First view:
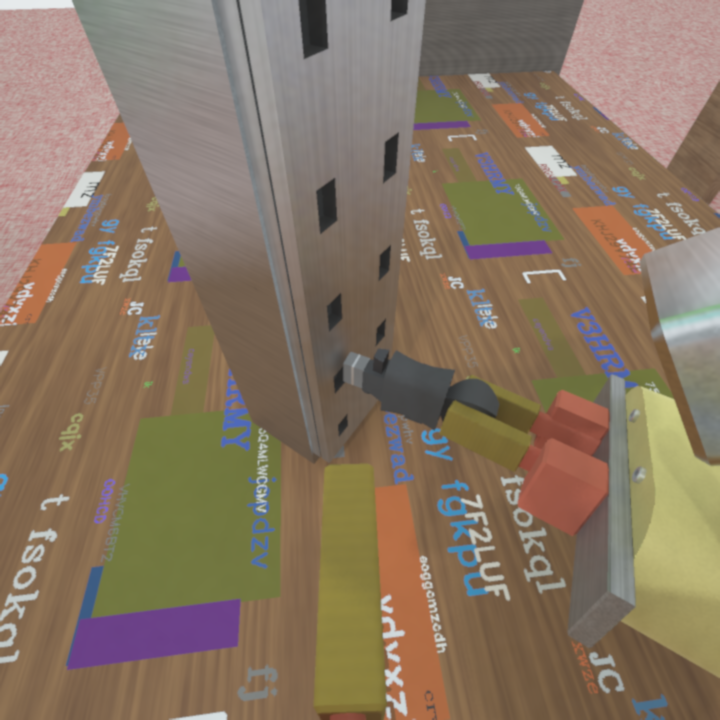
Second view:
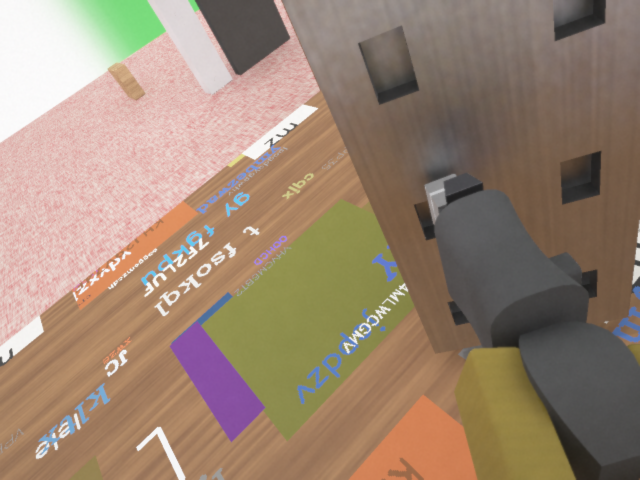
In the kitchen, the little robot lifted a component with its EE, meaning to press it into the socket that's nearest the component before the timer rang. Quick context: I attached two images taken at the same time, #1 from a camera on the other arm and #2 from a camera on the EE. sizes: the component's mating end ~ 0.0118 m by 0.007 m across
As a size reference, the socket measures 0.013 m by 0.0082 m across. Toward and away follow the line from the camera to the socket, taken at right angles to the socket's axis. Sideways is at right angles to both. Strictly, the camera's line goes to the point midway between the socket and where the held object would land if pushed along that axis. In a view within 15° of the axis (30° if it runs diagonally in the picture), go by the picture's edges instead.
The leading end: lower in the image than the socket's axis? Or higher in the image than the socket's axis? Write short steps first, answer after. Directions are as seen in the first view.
Leading end at (346, 366), socket at (339, 379)
Gap along the axis ≈ 1.9 mm
Pushed straight in, it lands at (342, 364)
Its miss has a component of 14.6 px up in the image
Scale that way ≈ 2.36 px/mm
Offset = 14.6 / 2.36 = 6.2 mm
Answer: higher

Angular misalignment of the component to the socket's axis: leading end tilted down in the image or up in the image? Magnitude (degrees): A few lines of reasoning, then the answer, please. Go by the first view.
Leading end at (346, 366)
30 mm back along its center line: (414, 390)
If it were straight, that would be at (409, 401)
The difference has a component of 12.2 px up in the image
At about 2.53 px/mm, that's 12.2 / 2.53 = 4.8 mm
Its tail end leans asin(4.8 / 30) = 9° that way, so its leading end points down in the image
Answer: down, 9°

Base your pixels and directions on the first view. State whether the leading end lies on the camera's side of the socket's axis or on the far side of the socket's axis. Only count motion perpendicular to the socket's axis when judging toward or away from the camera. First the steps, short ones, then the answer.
The first view: leading end at (346, 366), socket at (339, 379)
The second view: leading end at (442, 198), socket at (436, 218)
Let g be the gap along the axis, d the offset away from the first view's camera, and s the offset downward in the first view
s ≈ -6.2 mm
In the first view it looks -0.2 mm out along the axis: 0.93 g + 0.37 d + 0.01 s = -0.2
In the second view it looks 2.5 mm across the axis (right is positive): 0.53 d - 0.85 s = 2.5
Solving: g = 1.9 mm, d = -5.2 mm
Answer: camera's side

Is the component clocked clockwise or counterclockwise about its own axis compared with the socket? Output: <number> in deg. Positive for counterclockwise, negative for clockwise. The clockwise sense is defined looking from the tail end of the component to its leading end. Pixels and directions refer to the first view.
-3

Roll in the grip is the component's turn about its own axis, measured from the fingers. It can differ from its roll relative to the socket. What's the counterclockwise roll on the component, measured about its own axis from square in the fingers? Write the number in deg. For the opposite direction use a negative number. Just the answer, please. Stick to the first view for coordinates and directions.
+19

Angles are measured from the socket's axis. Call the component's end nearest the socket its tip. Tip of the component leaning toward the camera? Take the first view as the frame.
Yes

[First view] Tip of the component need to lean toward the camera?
No
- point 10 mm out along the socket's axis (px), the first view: (358, 390)
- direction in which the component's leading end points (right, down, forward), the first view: [-0.92, -0.32, 0.24]
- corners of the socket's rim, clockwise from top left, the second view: (413, 204), (447, 194), (458, 232), (426, 240)
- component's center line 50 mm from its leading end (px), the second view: (567, 393)
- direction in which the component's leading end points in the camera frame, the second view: [-0.15, -0.64, 0.75]
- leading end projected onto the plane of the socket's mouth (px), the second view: (441, 192)

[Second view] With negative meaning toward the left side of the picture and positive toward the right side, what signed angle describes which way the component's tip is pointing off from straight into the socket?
-11°

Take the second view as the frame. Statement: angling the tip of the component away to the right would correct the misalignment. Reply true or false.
true
